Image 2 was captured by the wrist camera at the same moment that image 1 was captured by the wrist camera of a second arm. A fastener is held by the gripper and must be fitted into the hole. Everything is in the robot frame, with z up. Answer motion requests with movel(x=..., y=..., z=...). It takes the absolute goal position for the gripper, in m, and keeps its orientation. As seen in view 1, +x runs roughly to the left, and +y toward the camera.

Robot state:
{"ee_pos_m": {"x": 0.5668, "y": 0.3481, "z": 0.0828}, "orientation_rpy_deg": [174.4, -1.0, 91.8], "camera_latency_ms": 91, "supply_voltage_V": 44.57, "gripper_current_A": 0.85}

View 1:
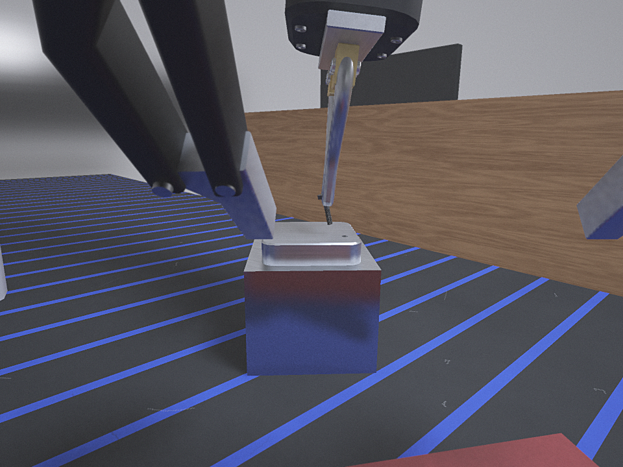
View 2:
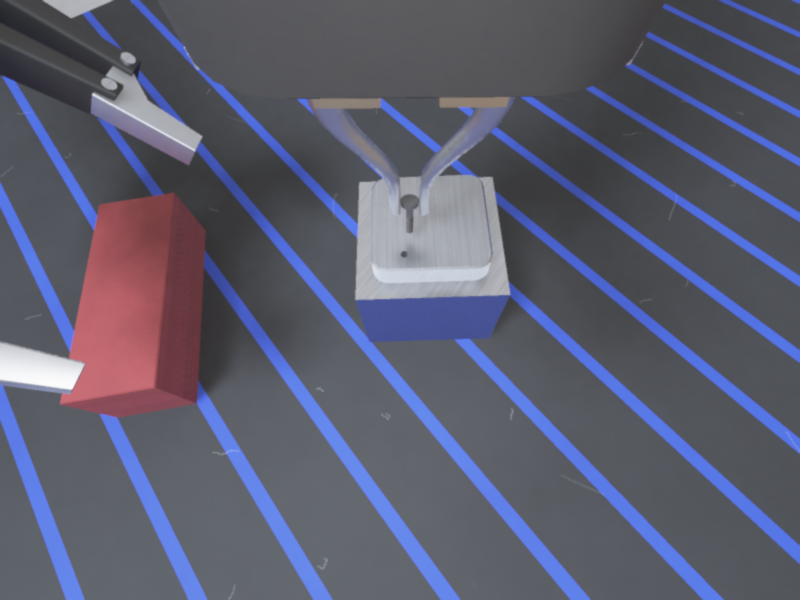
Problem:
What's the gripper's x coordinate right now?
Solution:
0.5668
